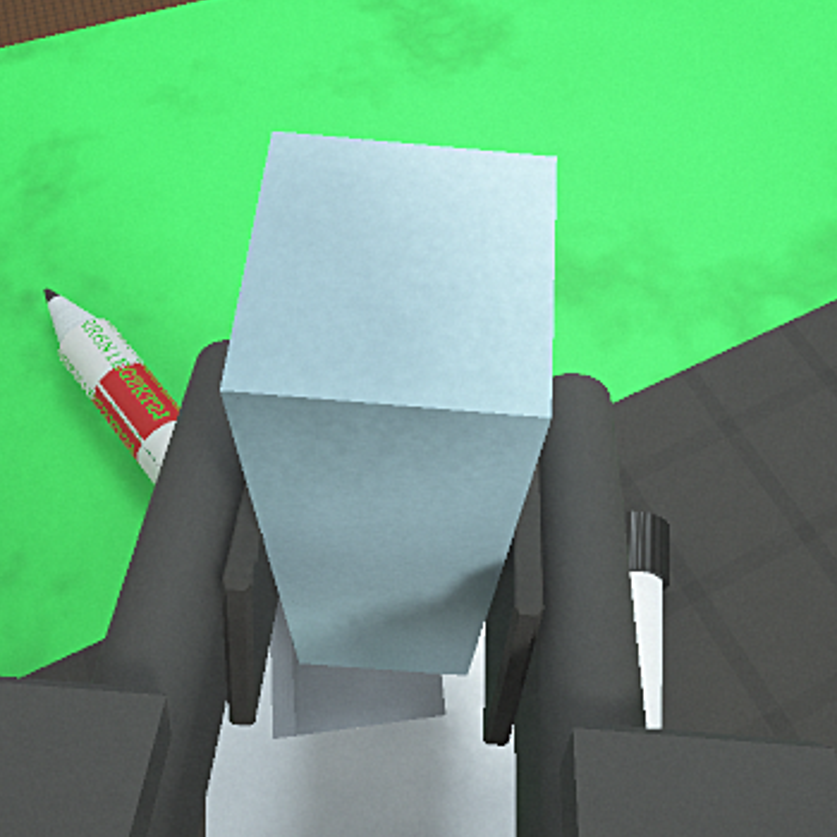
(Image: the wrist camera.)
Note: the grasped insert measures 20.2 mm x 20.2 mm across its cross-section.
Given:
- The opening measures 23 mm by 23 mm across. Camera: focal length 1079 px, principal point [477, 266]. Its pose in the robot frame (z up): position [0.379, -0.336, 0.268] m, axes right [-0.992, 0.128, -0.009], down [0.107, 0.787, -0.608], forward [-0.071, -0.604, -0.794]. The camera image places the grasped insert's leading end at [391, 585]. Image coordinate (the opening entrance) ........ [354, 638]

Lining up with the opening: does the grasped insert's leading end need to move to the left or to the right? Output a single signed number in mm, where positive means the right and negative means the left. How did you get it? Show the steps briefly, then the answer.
Tip at [391, 585], opening at [354, 638]
Gap along the axis ≈ 18.8 mm
Pushed straight in, it lands at [400, 624]
Its miss has a component of 45.6 px to the right
Scale that way ≈ 7.18 px/mm
Offset = 45.6 / 7.18 = 6.4 mm
=> -6.4

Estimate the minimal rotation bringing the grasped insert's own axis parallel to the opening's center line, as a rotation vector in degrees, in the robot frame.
[1, 4, 0]

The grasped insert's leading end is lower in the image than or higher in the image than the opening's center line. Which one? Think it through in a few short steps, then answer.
Tip at [391, 585], opening at [354, 638]
Gap along the axis ≈ 18.8 mm
Pushed straight in, it lands at [400, 624]
Its miss has a component of 14.4 px toward the top of the picture
Scale that way ≈ 7.37 px/mm
Offset = 14.4 / 7.37 = 2.0 mm
=> Higher

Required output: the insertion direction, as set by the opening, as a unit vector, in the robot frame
[0.00, -0.08, -1.00]

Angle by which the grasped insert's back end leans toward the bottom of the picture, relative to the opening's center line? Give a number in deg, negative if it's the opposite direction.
+1

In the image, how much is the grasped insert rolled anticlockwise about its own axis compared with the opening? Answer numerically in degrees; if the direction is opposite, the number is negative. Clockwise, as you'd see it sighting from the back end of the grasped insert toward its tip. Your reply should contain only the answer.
-11

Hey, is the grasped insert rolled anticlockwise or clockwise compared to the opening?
Clockwise

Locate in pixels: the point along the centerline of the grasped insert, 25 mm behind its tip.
[393, 518]

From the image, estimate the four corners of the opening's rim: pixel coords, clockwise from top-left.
[268, 567], [428, 547], [446, 715], [272, 739]

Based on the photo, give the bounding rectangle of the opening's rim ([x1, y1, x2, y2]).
[268, 547, 446, 739]

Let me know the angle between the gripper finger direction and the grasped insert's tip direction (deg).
71°

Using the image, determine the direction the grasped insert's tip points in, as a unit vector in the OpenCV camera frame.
[-0.08, 0.53, 0.84]

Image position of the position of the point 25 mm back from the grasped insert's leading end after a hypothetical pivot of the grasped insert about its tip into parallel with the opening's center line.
[376, 516]

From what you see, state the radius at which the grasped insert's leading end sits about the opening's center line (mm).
6.6 mm
